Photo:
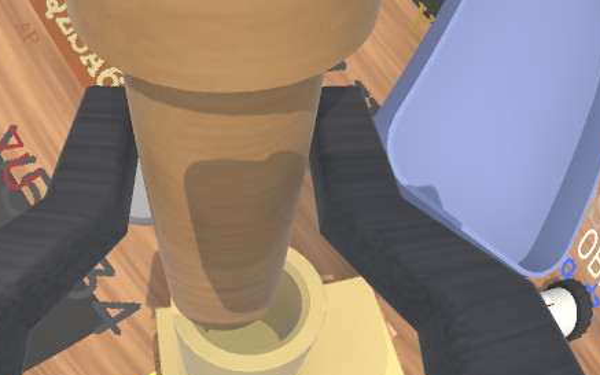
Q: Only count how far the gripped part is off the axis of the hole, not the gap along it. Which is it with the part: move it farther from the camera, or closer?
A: Move it closer to the camera, 3 mm.
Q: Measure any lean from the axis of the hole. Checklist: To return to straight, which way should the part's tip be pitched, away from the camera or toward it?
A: The tip should be pitched 1.9° toward the camera.
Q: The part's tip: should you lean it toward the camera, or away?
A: toward
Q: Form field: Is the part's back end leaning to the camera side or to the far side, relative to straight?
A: The back end leans 1.9° to the camera side.
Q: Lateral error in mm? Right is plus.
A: -7 mm
